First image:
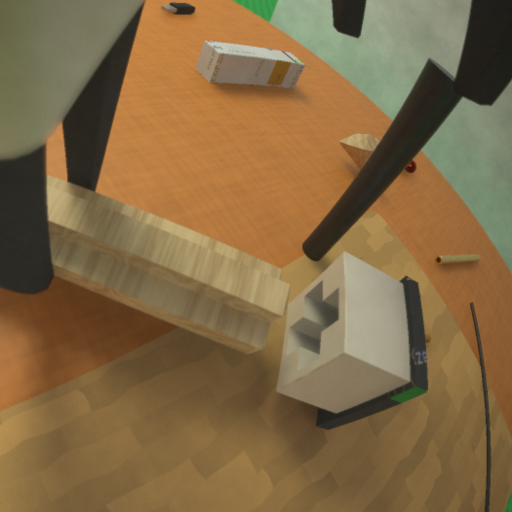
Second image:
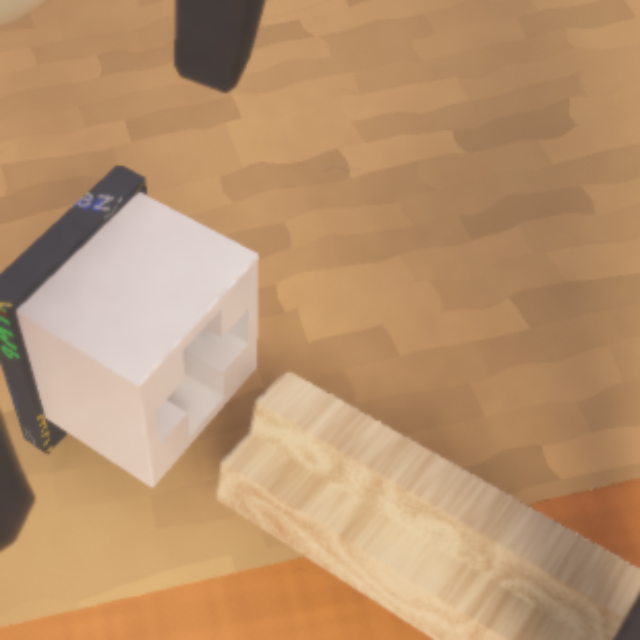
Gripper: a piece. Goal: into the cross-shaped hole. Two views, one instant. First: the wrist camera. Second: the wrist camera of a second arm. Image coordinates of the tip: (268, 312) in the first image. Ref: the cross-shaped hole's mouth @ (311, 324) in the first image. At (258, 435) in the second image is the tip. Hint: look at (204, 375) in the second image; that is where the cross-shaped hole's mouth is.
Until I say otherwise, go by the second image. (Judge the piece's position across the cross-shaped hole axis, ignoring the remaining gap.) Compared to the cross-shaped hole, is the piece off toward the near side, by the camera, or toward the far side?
Toward the far side, 5 mm.
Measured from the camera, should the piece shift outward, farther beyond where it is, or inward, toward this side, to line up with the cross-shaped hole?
Inward
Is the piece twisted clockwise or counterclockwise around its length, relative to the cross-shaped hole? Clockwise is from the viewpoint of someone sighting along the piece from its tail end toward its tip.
Clockwise
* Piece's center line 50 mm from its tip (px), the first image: (129, 255)
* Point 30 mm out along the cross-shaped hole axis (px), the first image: (233, 290)
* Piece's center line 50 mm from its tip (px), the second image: (496, 579)
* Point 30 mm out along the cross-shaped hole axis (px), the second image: (337, 454)
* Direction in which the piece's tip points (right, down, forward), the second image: [-0.79, -0.47, 0.40]
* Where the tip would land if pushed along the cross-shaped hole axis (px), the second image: (200, 400)
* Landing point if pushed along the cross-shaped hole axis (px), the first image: (301, 327)
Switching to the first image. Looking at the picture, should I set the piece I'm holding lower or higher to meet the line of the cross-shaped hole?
higher
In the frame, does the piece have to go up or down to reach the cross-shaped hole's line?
It has to go up in the frame.
